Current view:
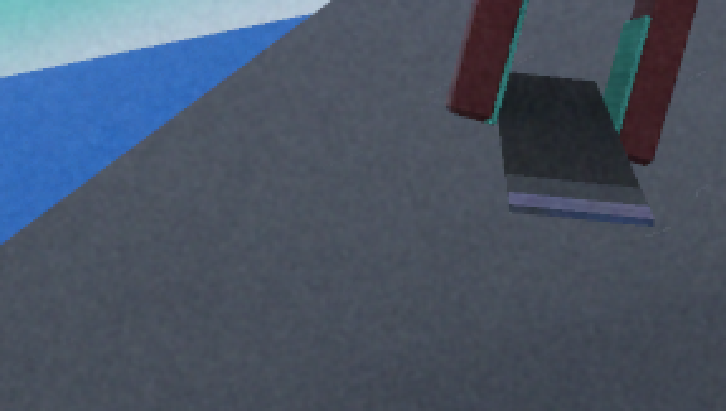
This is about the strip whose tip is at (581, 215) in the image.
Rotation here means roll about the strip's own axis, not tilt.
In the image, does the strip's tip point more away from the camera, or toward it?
Toward

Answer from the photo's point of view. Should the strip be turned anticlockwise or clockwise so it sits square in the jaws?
Clockwise
